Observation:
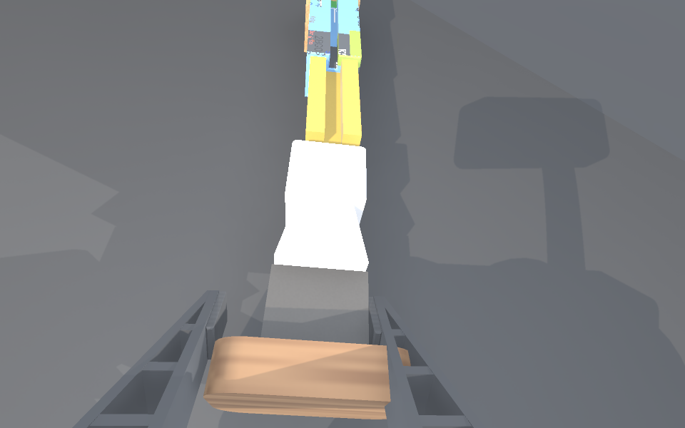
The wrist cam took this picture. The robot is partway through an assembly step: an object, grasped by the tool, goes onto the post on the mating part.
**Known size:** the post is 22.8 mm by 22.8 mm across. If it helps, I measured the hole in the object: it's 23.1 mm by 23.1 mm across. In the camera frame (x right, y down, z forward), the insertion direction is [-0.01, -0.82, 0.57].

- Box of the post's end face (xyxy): [303, 131, 361, 171]
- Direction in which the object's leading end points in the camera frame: [0.03, -0.82, 0.57]
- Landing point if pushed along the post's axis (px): [327, 152]
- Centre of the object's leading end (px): [326, 167]
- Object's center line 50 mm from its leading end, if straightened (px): [325, 278]
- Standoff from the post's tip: 8.7 mm
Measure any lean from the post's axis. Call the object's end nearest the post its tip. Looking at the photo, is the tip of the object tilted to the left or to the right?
To the right.
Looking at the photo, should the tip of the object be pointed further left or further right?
It should be pointed further left.
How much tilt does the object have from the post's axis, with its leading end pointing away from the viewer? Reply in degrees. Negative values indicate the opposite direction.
0
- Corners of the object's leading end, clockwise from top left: [292, 138], [367, 146], [356, 192], [291, 185]
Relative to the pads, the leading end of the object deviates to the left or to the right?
Right
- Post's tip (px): [331, 152]
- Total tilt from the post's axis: 2°
